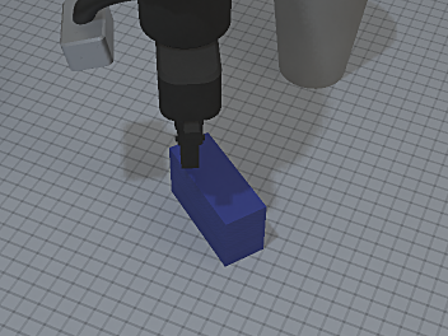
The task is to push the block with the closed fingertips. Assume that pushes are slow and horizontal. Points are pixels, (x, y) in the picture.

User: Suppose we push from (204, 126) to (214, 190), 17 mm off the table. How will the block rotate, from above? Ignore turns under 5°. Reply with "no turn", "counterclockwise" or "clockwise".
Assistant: no turn
